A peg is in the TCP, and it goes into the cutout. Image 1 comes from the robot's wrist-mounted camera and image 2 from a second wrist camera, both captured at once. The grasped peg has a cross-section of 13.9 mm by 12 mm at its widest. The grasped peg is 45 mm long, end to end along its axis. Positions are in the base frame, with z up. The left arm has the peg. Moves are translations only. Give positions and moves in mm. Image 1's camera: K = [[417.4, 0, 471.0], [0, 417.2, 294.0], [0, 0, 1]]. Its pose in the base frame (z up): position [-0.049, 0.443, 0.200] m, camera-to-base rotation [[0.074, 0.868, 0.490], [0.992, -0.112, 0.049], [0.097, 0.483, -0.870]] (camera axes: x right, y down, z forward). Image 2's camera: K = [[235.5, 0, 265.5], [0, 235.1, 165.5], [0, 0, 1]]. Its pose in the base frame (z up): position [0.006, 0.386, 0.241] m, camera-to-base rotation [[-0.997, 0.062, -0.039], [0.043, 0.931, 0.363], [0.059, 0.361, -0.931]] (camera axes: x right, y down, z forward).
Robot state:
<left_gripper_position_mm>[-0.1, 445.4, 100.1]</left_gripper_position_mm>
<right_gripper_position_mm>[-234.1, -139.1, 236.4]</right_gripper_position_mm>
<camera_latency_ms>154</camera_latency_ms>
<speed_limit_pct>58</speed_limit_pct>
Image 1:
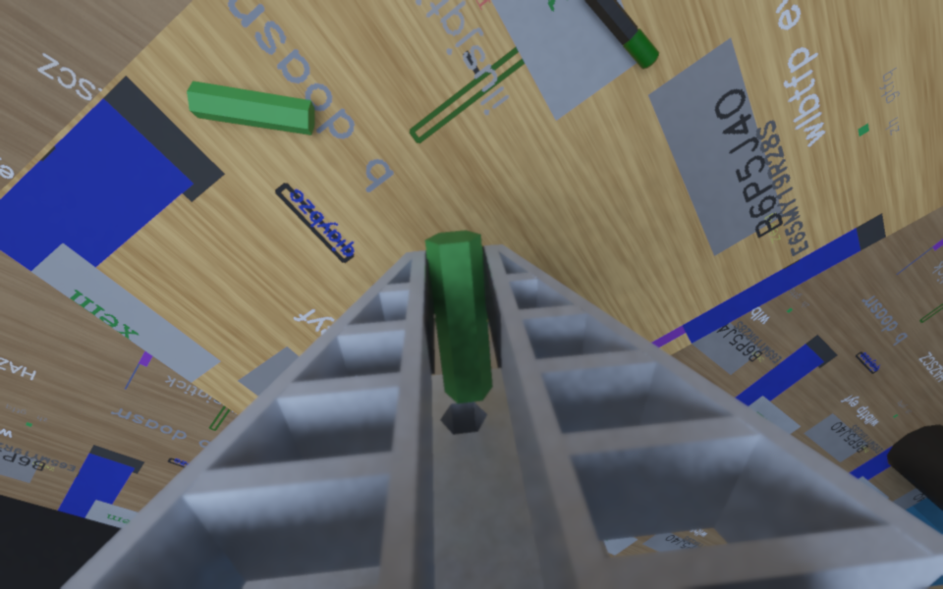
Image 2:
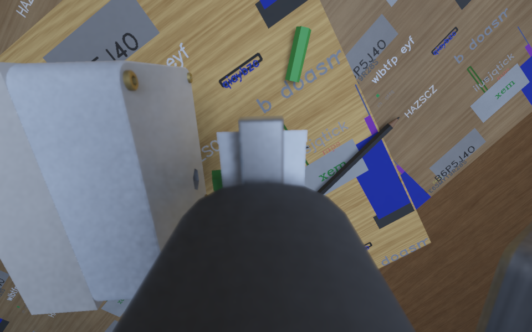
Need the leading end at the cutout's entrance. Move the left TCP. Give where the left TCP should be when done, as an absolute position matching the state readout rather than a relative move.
[9.5, 443.1, 101.0]
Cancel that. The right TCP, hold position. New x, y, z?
[-234.1, -139.1, 236.4]
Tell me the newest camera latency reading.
154 ms
